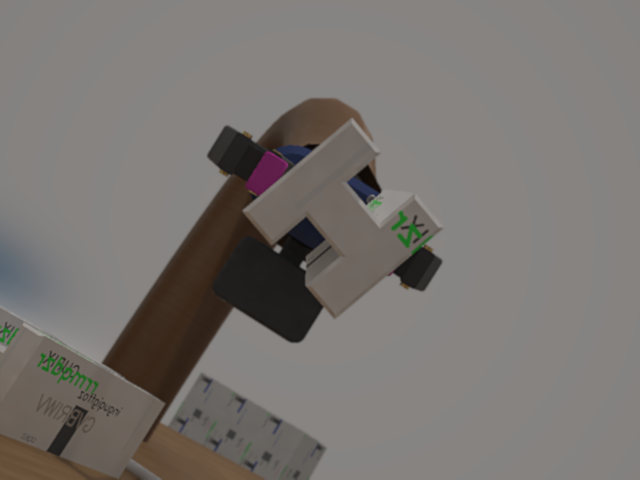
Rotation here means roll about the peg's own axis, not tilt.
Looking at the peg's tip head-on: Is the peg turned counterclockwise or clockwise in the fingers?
Clockwise
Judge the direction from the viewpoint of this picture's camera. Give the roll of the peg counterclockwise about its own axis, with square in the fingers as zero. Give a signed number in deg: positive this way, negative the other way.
-17.7
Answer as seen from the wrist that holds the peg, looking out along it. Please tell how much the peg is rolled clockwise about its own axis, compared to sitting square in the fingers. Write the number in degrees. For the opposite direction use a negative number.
-17.7
